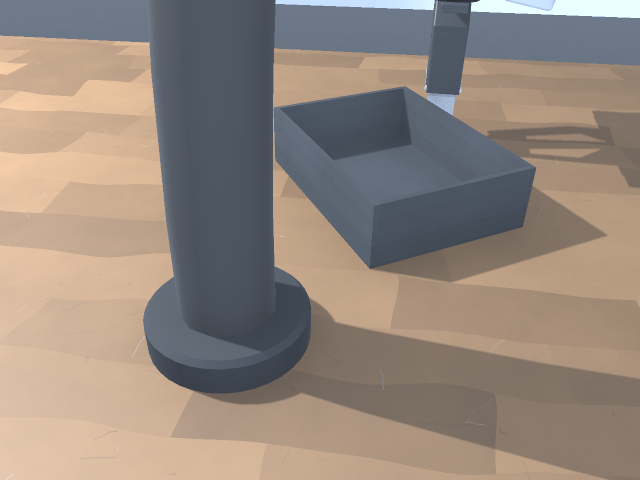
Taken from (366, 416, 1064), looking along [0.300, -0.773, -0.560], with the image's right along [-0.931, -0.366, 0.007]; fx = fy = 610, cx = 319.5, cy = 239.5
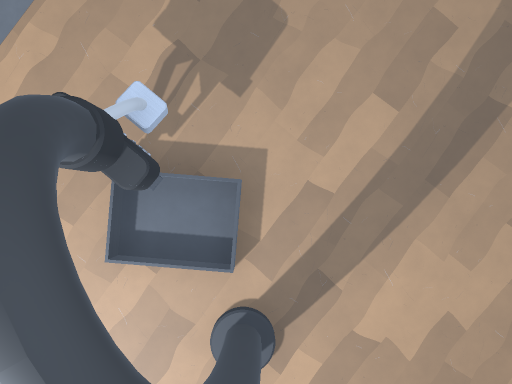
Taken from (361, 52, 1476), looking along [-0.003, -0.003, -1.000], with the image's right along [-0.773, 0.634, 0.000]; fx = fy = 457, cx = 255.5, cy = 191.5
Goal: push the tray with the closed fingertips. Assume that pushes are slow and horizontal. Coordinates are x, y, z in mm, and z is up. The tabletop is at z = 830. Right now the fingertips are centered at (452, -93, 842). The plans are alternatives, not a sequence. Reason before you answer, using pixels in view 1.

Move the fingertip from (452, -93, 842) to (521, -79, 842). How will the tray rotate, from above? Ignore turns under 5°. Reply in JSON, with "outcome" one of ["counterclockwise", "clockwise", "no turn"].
Center of mass: (389, 172)
Path: (437, 130) to (359, 123)
Looking along the push, its line passes 97 mm right of the center of mass.
Pushing on the right turns it counterclockwise.
Answer: {"outcome": "counterclockwise"}

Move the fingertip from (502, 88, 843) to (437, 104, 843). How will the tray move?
Center of mass: (389, 172)
Path: (308, 217) to (394, 250)
Looking along the push, its line passes 84 mm right of the center of mass.
Pushing on the right turns it counterclockwise.
Answer: It slides, and turns counterclockwise by about 15° (seen from above).

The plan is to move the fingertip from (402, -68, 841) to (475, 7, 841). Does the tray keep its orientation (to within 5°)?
Center of mass: (389, 172)
Path: (489, 151) to (380, 175)
Looking along the push, its line passes 7 mm right of the center of mass.
Pushing on the right turns it counterclockwise.
Answer: No.

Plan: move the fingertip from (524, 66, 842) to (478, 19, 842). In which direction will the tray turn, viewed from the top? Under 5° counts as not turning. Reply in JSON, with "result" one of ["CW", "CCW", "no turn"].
Center of mass: (389, 172)
Path: (292, 197) to (372, 179)
Looking along the push, its line passes 1 mm left of the center of mass.
That leaves almost no lever to turn it.
Answer: {"result": "no turn"}

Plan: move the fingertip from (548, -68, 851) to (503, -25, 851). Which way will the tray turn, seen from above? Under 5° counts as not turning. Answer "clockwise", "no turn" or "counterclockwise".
Center of mass: (389, 172)
Path: (327, 114) to (359, 141)
The line of the push goes through the center of mass.
That leaves almost no lever to turn it.
Answer: no turn

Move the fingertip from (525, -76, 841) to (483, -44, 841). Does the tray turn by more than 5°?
Center of mass: (389, 172)
Path: (353, 125) to (388, 147)
Looking along the push, its line passes 32 mm left of the center of mass.
Pushing on the left turns it clockwise.
Answer: Yes.
